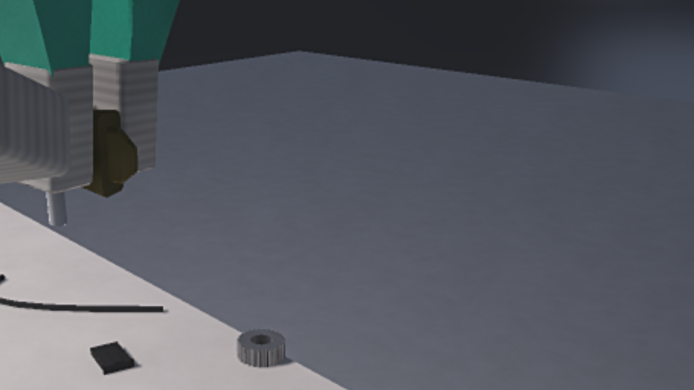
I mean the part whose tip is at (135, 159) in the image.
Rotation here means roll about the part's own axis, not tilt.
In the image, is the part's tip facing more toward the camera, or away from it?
toward

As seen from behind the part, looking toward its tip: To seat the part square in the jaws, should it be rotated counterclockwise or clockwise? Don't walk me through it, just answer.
counterclockwise
